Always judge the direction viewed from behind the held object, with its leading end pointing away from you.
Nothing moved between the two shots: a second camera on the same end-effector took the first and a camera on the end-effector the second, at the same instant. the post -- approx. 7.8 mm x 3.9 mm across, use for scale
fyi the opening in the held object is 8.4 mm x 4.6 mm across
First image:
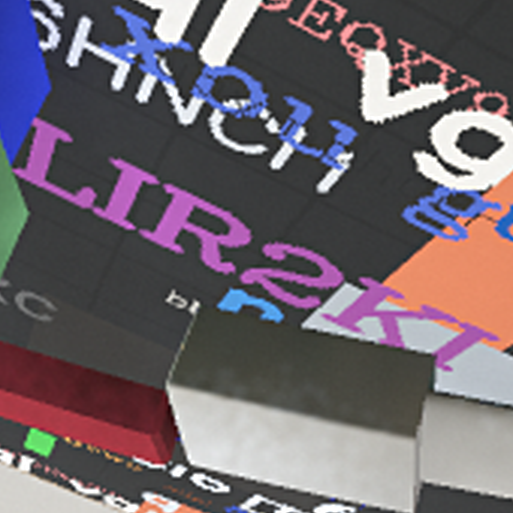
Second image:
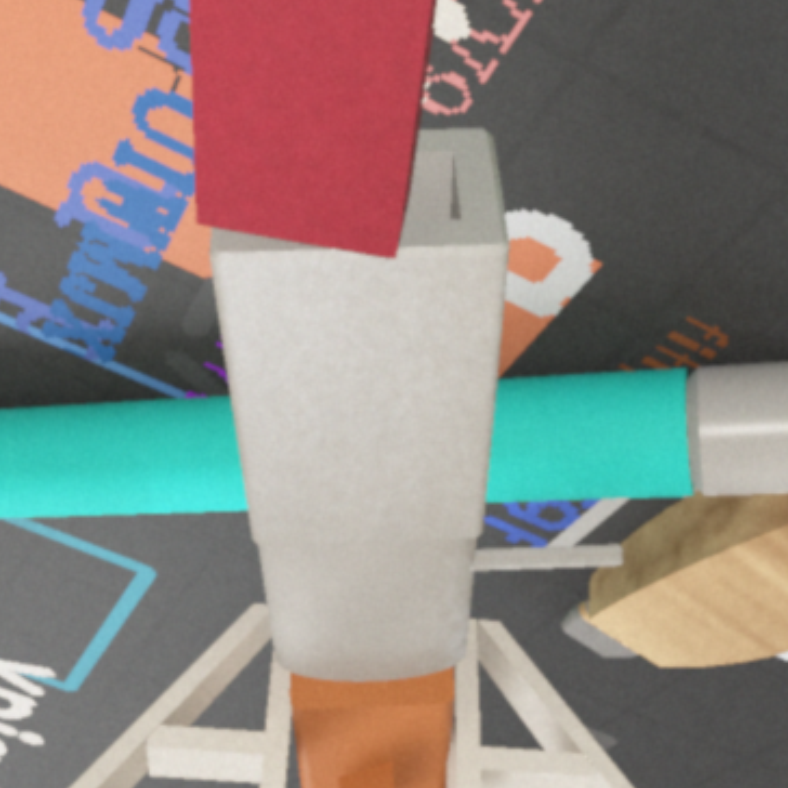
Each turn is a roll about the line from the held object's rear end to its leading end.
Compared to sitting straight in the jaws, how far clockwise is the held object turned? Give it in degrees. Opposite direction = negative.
3.6
